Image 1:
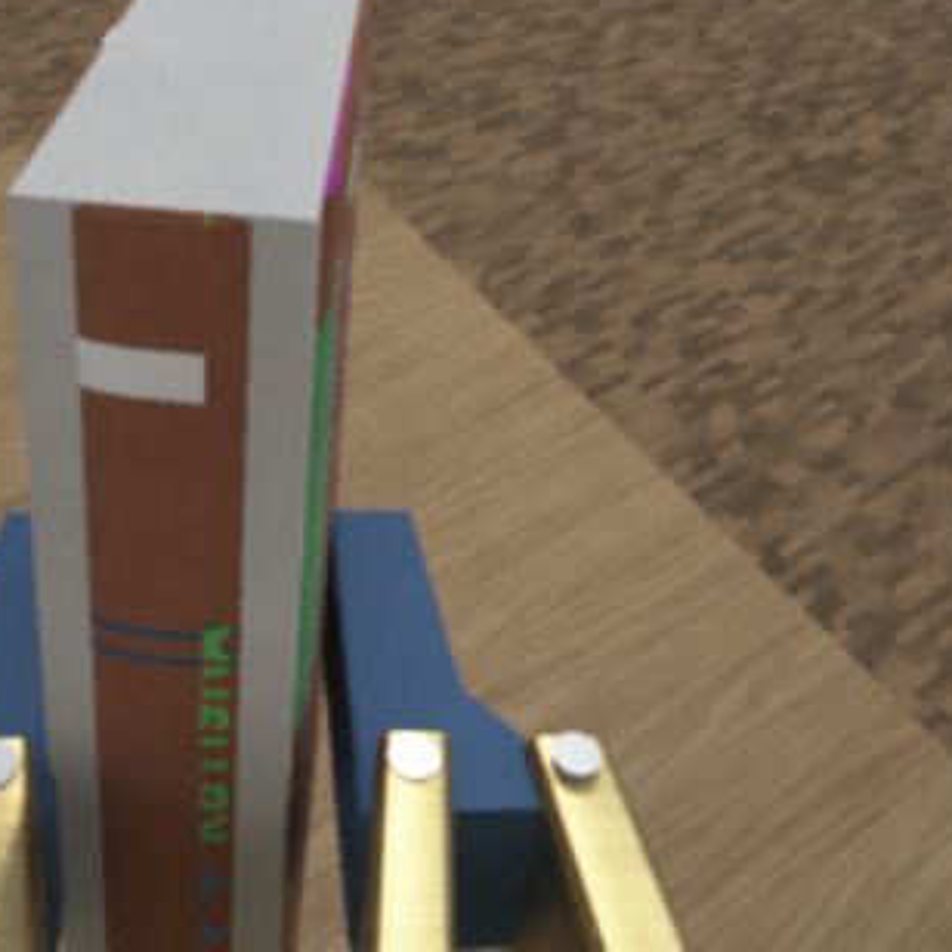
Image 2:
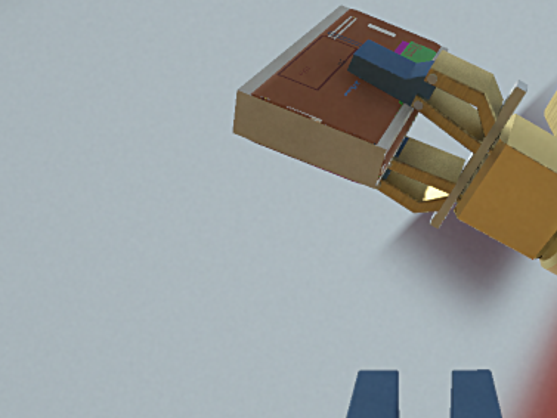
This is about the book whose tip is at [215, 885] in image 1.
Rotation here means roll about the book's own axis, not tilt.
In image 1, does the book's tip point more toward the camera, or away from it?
away
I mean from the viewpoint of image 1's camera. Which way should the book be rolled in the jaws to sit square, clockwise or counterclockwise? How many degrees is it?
counterclockwise, 8.9°
